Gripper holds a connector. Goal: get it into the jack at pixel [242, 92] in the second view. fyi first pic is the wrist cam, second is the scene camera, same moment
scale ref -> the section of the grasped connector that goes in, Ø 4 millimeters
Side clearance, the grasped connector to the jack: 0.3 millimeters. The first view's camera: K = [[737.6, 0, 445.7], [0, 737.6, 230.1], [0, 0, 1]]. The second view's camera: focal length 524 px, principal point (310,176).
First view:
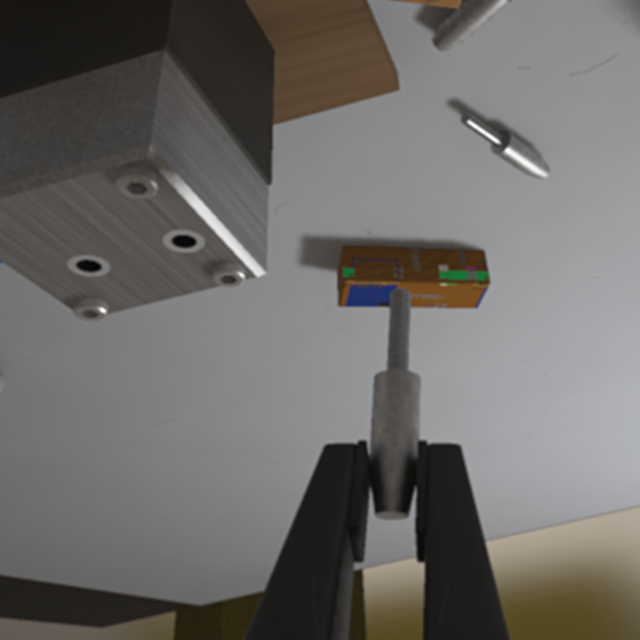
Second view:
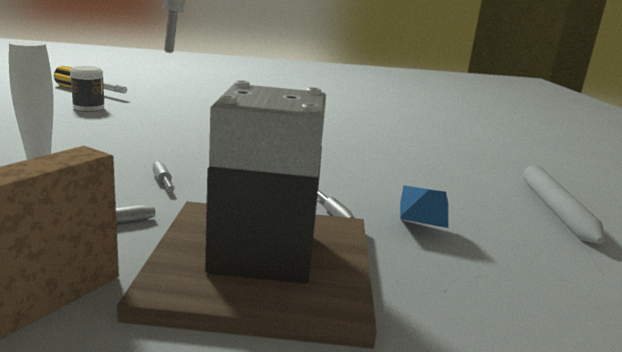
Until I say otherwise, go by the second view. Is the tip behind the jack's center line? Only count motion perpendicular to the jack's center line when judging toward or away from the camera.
yes
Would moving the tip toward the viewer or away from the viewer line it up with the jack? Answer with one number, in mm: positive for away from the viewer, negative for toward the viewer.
-26
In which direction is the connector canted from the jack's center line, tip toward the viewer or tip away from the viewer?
away
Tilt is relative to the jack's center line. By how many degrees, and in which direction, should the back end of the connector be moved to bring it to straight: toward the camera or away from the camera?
2°, away from the camera
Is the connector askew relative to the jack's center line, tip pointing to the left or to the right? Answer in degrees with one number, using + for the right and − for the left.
-7
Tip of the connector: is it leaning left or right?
Left.
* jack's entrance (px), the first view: (184,241)
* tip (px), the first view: (400,291)
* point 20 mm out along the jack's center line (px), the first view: (174,336)
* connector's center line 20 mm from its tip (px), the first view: (397,389)
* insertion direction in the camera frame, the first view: [-0.12, -0.81, 0.57]
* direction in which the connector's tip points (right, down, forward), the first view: [0.00, -0.83, 0.56]
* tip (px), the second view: (168,52)
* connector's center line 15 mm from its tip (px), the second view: (172,17)
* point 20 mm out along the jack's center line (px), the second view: (245,42)
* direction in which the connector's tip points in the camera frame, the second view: [-0.21, 0.91, 0.36]
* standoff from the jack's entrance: 10 mm
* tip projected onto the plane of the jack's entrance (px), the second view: (168,75)
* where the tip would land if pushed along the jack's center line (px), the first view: (396,247)
